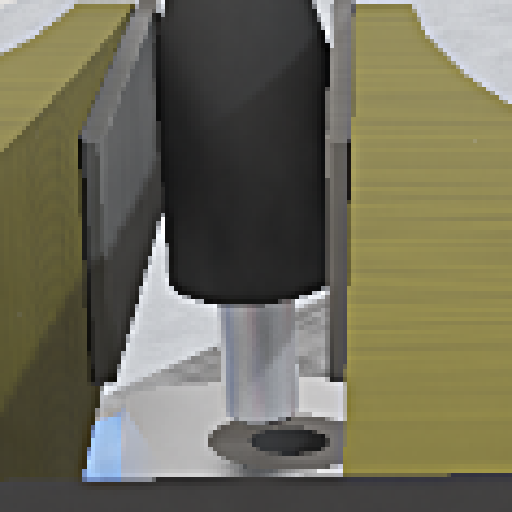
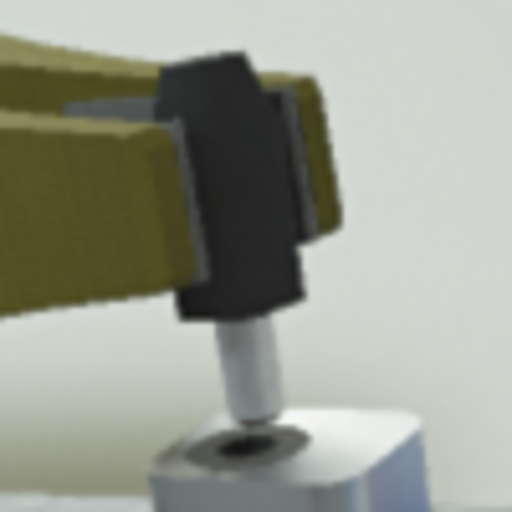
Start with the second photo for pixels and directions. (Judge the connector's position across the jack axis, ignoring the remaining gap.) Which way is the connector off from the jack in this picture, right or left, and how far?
Right, 1.4 mm
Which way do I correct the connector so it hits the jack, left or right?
left
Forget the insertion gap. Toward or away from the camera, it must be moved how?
Toward the camera
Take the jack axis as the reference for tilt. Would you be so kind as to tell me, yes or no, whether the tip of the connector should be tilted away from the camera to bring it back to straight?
Yes
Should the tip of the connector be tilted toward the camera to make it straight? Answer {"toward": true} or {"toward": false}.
{"toward": false}
